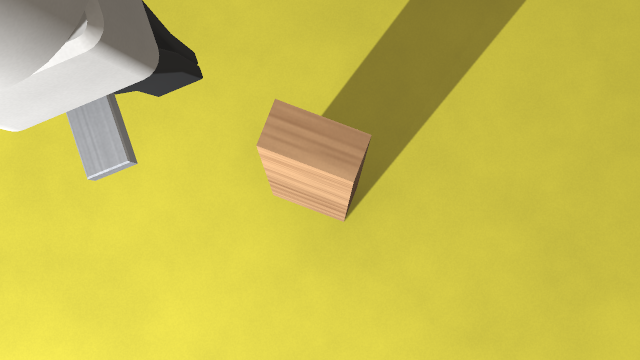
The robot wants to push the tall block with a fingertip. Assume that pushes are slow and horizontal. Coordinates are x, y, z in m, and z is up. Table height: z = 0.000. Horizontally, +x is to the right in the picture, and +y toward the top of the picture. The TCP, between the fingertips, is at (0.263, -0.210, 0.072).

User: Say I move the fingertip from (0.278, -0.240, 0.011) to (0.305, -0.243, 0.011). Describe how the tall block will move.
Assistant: It slides along with almost no turn.

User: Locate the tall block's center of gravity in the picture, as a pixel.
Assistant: (314, 169)
